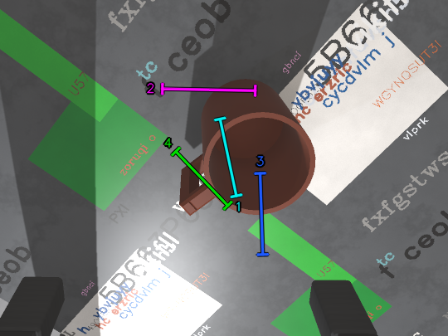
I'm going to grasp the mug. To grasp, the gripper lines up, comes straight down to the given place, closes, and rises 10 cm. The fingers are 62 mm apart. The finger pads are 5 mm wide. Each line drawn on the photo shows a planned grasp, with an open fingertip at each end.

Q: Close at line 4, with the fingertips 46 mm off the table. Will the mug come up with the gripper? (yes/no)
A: yes
